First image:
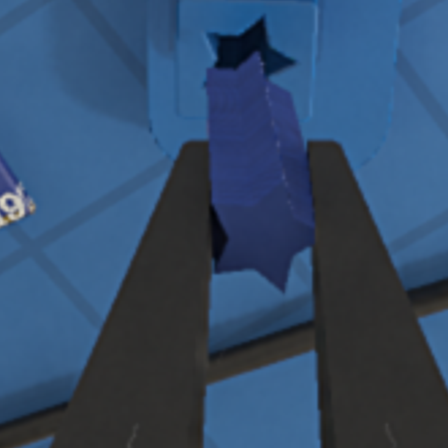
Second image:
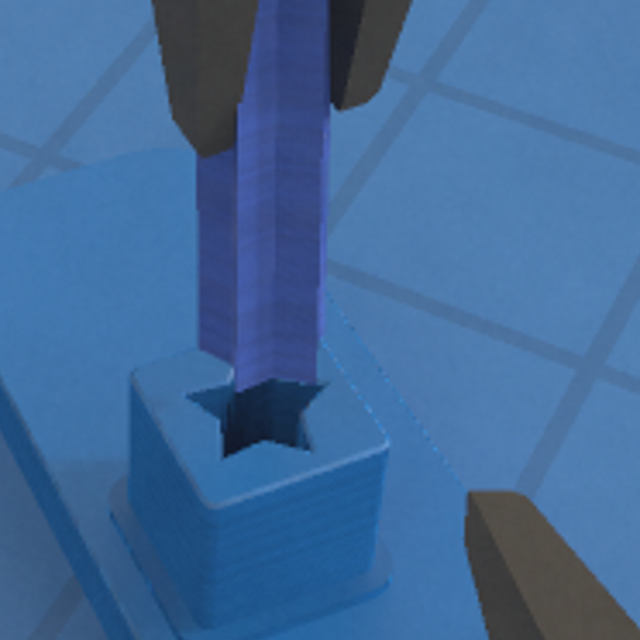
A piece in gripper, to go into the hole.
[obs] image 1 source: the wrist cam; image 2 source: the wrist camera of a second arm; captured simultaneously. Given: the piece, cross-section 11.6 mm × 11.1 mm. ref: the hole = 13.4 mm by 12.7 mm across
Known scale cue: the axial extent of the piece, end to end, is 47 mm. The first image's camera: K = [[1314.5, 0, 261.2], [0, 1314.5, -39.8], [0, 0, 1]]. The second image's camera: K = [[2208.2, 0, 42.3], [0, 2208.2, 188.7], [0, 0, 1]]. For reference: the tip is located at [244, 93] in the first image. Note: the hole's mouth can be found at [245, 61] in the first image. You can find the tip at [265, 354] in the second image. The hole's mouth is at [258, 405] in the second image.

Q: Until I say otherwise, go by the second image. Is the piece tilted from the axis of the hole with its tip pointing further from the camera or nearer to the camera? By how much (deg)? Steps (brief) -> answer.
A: If it were straight, the piece would be seen about 42° from end-on
It's seen about 52° from end-on
Its tail end leans 52 - 42 = 10° further from the camera, so its tip points nearer to the camera
=> 10° nearer
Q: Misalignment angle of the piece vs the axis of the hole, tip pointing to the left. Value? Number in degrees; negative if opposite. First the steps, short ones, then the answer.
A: Tip at [265, 354]
30 mm back along its center line: [268, 67]
If it were straight, that would be at [284, 108]
The difference has a component of 19.1 px to the left
At about 12.26 px/mm, that's 19.1 / 12.26 = 1.6 mm
Its tail end leans asin(1.6 / 30) = 3° that way, so its tip points to the right
=> -3
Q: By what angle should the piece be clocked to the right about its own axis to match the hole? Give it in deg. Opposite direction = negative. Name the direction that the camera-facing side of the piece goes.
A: -2
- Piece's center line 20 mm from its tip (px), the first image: [251, 144]
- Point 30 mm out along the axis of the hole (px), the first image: [242, 177]
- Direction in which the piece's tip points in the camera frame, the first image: [-0.05, -0.19, 0.98]
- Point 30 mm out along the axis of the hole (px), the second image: [275, 172]
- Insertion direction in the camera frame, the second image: [0.02, 0.72, 0.70]
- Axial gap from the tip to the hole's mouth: 7.9 mm
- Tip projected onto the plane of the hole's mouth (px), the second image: [261, 411]
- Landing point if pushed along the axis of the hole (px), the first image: [244, 66]
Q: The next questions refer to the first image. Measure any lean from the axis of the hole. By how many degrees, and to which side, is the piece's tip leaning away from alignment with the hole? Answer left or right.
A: 3 degrees, left
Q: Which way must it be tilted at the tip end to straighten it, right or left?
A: right
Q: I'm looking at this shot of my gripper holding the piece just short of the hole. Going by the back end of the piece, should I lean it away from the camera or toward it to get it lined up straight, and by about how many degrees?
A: Away from the camera, 11°
